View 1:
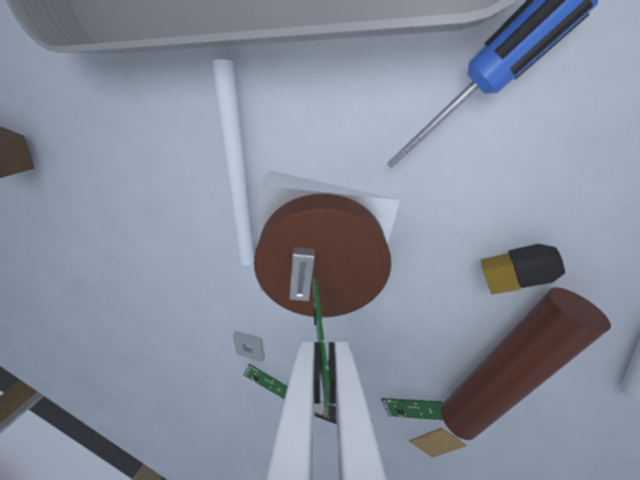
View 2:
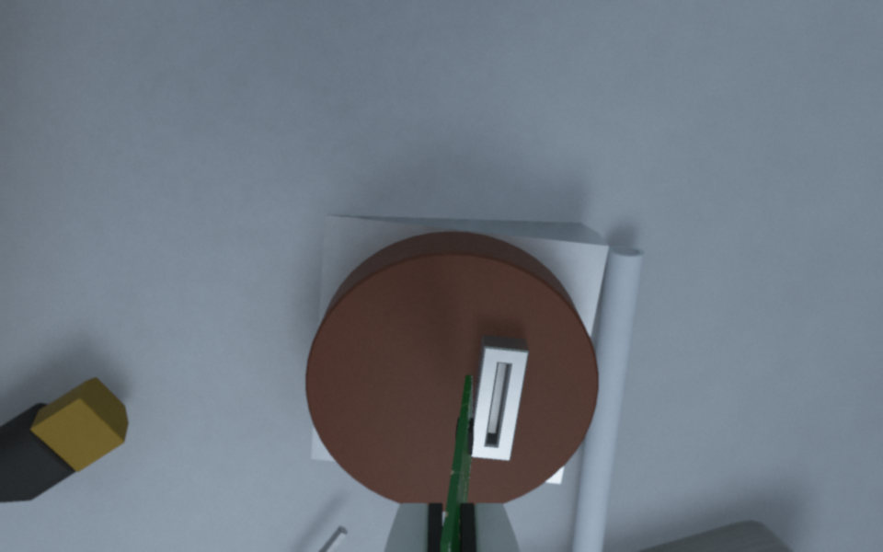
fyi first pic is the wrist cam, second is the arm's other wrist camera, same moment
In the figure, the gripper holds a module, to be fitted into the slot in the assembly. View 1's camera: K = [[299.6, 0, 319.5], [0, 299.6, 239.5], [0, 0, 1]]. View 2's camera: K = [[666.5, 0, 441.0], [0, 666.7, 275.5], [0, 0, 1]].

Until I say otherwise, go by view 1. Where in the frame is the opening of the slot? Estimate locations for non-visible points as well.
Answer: (301, 279)
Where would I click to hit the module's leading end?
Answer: (315, 293)
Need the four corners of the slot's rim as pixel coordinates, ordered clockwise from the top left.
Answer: (300, 262), (305, 262), (302, 295), (297, 295)
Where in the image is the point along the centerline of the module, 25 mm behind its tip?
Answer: (319, 333)
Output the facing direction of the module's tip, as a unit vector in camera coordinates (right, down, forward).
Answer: [-0.09, -0.56, 0.83]
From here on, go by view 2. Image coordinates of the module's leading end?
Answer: (468, 416)
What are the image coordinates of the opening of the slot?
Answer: (497, 406)
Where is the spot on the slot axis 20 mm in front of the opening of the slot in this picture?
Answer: (504, 453)
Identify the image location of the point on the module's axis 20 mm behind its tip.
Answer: (462, 466)
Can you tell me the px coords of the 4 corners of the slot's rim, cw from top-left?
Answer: (499, 363), (510, 365), (496, 446), (486, 445)
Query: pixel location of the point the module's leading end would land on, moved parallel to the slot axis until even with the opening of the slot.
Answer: (467, 398)
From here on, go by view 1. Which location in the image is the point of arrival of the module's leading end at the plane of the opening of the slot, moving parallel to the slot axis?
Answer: (315, 282)
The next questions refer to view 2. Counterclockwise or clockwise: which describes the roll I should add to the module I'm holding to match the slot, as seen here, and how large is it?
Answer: Clockwise, 6.8°.
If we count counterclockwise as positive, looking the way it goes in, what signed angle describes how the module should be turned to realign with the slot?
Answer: -6.8°
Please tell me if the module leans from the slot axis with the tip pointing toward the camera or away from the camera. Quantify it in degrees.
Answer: 1.4° away
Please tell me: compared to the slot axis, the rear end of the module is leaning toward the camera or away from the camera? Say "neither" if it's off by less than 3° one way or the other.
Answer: neither
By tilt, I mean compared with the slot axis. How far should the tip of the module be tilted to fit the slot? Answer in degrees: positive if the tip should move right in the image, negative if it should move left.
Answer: -5.4°
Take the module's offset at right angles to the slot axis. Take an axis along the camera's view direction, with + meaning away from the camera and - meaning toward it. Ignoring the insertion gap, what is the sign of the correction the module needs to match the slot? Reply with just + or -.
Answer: +
